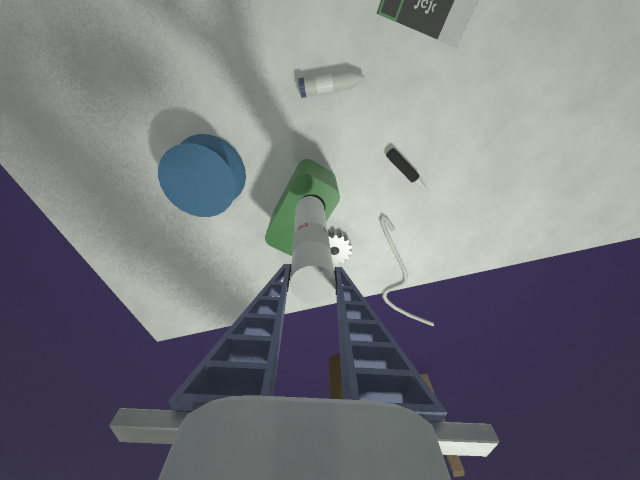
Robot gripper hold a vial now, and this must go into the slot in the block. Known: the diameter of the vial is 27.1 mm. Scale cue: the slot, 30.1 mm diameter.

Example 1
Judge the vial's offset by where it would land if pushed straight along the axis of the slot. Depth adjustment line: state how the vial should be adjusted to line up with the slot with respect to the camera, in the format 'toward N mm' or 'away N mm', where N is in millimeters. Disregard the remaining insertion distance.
away 10.6 mm
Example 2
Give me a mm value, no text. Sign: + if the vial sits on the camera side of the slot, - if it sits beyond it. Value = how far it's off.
10.6
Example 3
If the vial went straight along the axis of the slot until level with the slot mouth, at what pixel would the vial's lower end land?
[310, 198]
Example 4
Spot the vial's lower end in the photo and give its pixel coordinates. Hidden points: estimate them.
[309, 209]
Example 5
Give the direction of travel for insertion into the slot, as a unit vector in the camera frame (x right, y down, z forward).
[-0.01, -0.52, 0.86]
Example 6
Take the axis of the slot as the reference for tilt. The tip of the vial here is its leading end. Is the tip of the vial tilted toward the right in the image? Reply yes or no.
no
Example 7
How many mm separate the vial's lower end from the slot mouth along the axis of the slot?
Hard to tell at this size: roughly 11 to 41 mm. A closer look would help.
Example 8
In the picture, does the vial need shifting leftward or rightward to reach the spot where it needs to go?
It needs shifting rightward.
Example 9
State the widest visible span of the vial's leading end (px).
25 px
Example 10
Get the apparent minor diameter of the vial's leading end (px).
23 px
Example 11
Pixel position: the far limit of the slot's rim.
[311, 220]
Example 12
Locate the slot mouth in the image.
[311, 207]
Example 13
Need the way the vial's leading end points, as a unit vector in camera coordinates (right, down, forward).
[-0.03, -0.50, 0.87]
